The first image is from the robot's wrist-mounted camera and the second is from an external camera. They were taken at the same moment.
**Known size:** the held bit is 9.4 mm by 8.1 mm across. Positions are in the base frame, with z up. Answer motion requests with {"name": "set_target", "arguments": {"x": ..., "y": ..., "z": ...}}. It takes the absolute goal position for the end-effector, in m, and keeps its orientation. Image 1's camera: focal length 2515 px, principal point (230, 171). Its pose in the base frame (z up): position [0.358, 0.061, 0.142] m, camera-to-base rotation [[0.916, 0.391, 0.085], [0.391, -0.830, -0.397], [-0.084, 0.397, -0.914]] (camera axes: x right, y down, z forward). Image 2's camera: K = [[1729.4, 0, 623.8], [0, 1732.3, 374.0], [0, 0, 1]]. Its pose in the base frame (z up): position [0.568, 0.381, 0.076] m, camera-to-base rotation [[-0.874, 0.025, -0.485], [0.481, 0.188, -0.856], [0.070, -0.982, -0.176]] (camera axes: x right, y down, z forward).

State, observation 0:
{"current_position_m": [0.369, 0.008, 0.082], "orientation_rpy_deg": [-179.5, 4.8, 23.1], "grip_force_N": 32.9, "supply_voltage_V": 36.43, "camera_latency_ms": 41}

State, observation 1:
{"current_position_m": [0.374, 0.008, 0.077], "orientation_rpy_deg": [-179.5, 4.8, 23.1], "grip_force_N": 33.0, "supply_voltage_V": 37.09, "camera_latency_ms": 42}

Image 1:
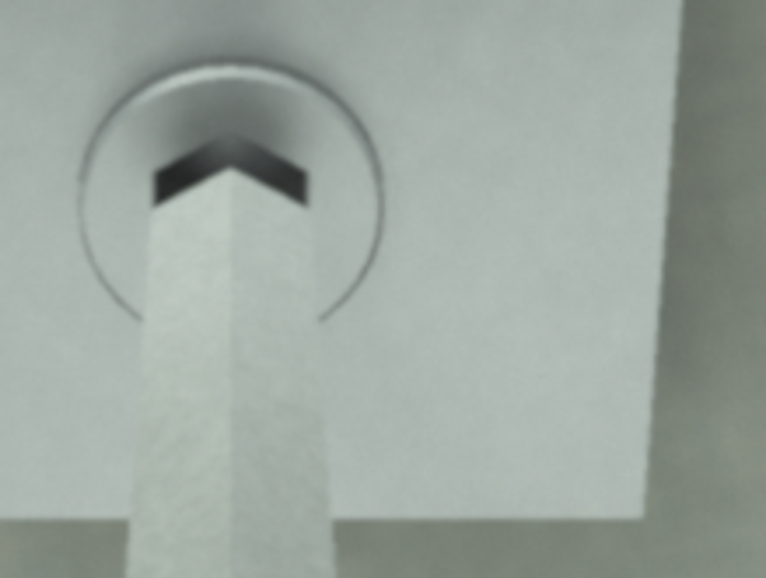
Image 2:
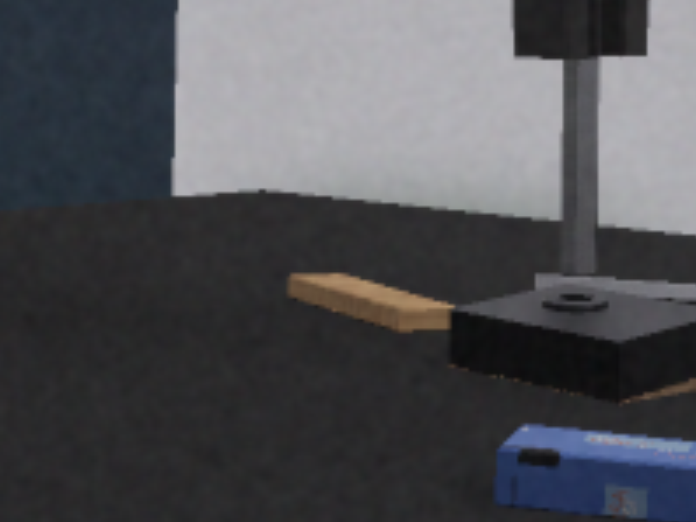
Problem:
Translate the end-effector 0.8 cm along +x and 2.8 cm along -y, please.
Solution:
{"name": "set_target", "arguments": {"x": 0.382, "y": -0.020, "z": 0.077}}

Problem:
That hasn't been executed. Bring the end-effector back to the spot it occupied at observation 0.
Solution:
{"name": "set_target", "arguments": {"x": 0.369, "y": 0.008, "z": 0.082}}
